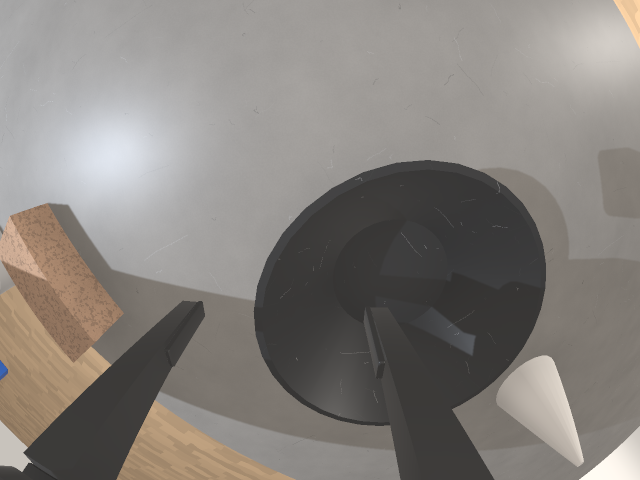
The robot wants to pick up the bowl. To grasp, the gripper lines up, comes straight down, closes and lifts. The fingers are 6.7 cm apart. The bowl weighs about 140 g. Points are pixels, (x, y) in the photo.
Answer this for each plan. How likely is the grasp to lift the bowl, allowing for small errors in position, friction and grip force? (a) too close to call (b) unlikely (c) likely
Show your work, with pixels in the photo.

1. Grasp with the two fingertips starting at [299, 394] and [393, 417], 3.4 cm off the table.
Way in: clear.
Between the pads: nothing. They close 0.7 cm to the side of it.
Answer: b
